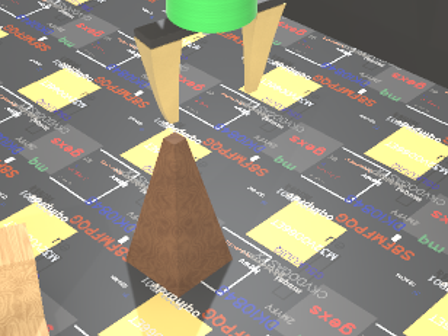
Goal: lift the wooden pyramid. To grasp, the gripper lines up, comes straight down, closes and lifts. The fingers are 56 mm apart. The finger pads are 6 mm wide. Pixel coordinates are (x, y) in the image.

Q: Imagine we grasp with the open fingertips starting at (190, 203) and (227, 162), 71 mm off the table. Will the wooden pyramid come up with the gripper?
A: No
